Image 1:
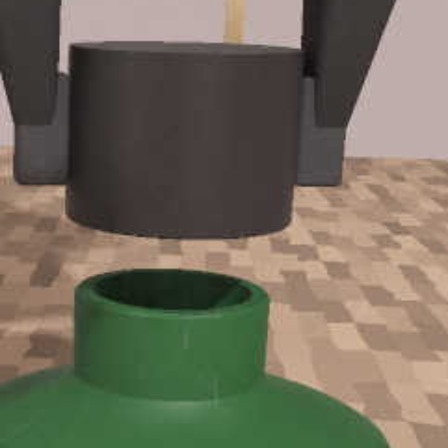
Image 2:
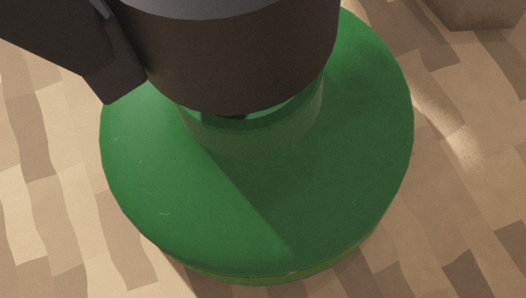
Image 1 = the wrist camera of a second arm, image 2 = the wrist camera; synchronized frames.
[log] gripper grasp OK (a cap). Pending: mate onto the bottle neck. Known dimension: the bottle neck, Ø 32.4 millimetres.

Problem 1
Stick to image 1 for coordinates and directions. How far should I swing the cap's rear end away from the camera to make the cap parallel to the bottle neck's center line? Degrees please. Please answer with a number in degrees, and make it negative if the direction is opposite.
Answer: 0

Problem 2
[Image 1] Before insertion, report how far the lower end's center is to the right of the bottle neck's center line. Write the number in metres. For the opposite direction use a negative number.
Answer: 0.000

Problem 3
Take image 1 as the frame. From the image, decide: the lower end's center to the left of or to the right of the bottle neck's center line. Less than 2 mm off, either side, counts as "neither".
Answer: neither
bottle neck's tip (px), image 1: [171, 289]
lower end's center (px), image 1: [177, 217]
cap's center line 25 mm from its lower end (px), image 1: [184, 59]
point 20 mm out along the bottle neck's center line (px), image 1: [177, 168]
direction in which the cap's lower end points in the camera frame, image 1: [-0.02, 0.96, 0.29]
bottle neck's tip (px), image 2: [243, 58]
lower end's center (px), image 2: [233, 22]
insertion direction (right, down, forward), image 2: [0.07, 0.37, 0.93]
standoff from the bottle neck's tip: 0.012 m
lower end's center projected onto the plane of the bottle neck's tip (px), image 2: [241, 58]
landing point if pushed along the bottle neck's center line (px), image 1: [173, 289]
